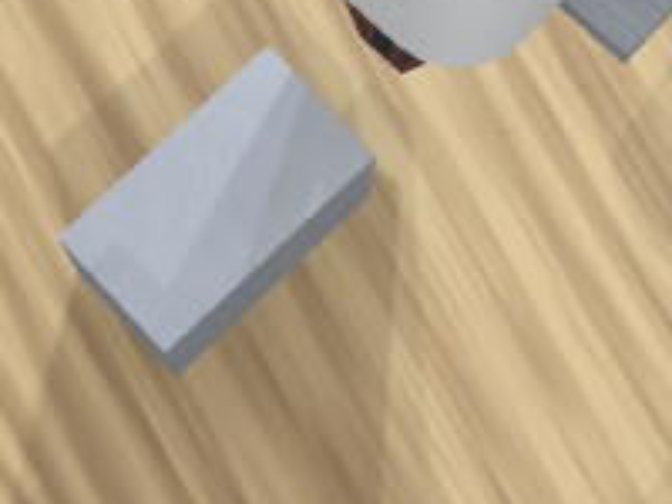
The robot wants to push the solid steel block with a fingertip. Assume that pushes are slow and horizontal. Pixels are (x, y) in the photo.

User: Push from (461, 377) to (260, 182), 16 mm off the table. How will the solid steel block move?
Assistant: It slides, and turns counterclockwise by about 35° (seen from above).
